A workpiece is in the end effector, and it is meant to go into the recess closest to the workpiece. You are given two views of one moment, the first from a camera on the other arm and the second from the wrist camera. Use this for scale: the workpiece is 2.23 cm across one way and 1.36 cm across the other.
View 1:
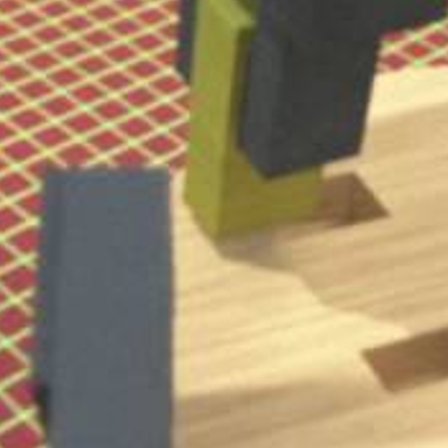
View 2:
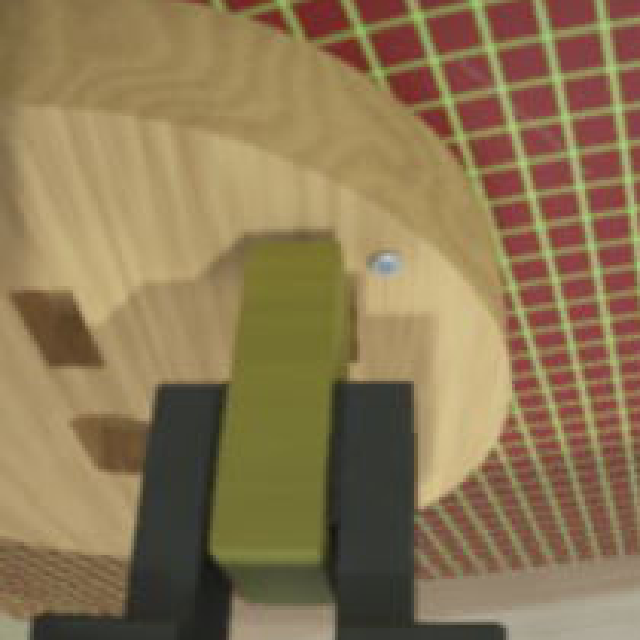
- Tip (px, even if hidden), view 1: [248, 208]
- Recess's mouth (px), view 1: [318, 205]
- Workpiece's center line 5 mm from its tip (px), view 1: [251, 189]
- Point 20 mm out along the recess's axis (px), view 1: [330, 122]
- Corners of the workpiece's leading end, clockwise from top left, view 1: [184, 202], [280, 176], [313, 215], [215, 243]
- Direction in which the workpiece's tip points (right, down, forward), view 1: [-0.08, 0.72, 0.69]
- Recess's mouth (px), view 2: [310, 325]
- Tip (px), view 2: [304, 285]
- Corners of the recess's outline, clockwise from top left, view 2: [257, 282], [356, 281], [357, 362], [271, 363]
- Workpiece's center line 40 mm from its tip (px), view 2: [283, 525]
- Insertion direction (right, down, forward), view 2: [-0.04, -0.90, 0.44]
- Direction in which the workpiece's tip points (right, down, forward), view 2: [0.00, -0.90, 0.44]
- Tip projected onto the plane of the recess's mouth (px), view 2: [305, 269]
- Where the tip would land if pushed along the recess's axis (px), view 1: [247, 221]
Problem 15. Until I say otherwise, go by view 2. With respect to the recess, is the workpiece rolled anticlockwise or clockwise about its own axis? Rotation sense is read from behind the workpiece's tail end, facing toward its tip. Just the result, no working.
Anticlockwise
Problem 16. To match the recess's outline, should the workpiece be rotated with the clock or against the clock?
with
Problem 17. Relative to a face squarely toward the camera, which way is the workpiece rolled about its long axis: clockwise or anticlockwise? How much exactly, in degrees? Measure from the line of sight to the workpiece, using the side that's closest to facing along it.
Anticlockwise, 11 degrees
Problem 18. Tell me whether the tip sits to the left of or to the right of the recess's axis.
Left
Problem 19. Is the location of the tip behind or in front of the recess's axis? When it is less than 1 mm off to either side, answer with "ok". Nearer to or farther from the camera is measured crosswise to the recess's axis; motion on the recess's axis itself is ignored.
In front
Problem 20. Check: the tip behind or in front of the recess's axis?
In front
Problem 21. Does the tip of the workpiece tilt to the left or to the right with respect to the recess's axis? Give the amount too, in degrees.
Right, 2 degrees
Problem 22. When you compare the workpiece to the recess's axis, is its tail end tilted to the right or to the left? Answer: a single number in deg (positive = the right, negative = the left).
-2
